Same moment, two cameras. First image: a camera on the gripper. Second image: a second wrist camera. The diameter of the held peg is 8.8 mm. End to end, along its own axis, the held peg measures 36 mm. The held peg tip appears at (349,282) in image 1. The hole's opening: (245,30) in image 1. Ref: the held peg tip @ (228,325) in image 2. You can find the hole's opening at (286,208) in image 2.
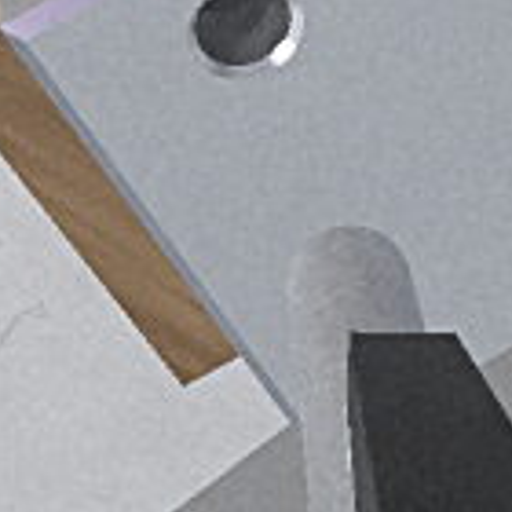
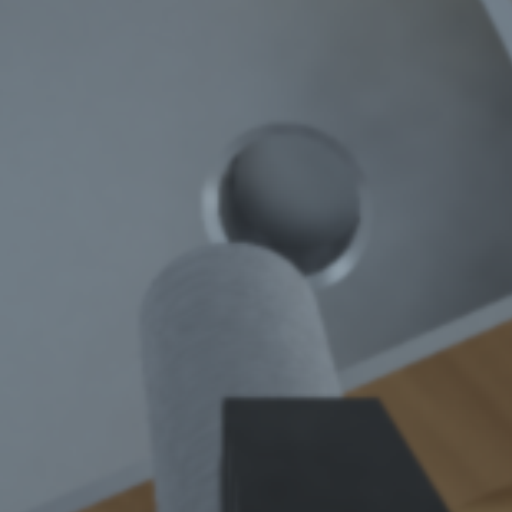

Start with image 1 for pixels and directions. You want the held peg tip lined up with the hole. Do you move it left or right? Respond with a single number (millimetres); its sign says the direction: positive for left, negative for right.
-0.1

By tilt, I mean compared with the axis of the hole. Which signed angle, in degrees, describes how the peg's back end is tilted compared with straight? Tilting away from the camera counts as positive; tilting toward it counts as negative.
-19°
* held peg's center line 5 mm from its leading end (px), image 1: (356,320)
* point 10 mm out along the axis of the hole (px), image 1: (273,97)
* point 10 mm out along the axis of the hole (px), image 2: (271,239)
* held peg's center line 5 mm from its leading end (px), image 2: (239,380)
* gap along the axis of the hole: 31.5 mm
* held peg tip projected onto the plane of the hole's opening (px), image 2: (287,207)
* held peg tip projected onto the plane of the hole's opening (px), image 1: (245,30)
